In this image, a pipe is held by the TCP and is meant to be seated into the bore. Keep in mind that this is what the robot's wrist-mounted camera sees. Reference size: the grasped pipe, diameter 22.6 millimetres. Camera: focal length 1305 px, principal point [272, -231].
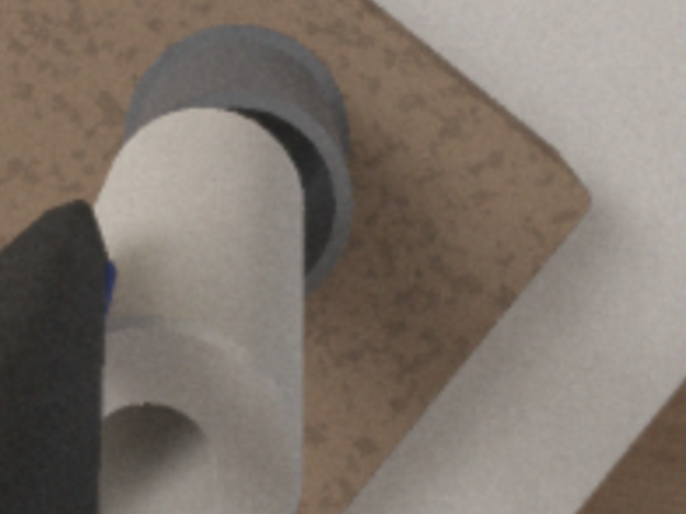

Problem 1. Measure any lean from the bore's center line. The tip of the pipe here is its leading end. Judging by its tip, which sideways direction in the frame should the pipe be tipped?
Left

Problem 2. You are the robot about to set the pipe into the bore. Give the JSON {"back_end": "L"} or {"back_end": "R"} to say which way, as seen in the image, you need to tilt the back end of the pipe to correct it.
{"back_end": "R"}

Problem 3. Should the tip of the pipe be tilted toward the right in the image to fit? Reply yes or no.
no

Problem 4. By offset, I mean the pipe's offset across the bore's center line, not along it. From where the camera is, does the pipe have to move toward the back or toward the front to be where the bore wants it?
back

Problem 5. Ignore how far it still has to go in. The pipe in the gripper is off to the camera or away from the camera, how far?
To the camera, 2 mm.

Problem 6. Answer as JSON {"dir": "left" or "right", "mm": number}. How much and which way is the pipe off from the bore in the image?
{"dir": "left", "mm": 4}

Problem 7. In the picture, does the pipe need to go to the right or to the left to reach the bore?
It needs to go to the right.
